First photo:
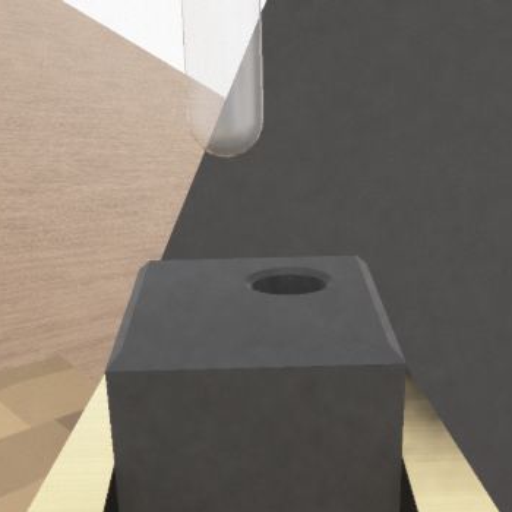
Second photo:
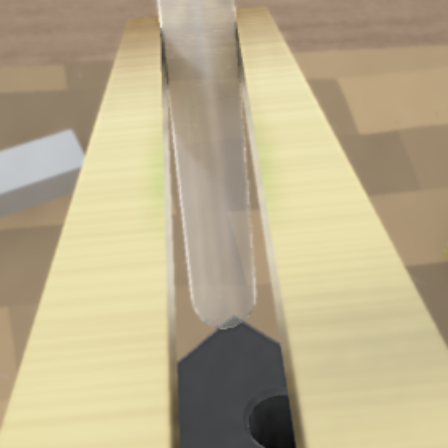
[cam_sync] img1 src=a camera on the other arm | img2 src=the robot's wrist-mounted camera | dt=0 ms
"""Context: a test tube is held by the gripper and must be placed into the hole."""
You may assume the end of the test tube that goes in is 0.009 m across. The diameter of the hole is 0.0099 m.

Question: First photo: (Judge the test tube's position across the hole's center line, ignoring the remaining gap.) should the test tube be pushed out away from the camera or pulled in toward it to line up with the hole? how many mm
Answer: pushed out away from the camera, 2.4 mm

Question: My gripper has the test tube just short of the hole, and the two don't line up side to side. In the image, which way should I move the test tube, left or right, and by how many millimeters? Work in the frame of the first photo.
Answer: Right, 7.3 mm

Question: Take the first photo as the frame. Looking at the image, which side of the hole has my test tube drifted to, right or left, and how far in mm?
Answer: Left, 7.3 mm

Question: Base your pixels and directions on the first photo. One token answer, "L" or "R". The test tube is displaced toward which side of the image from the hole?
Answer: L
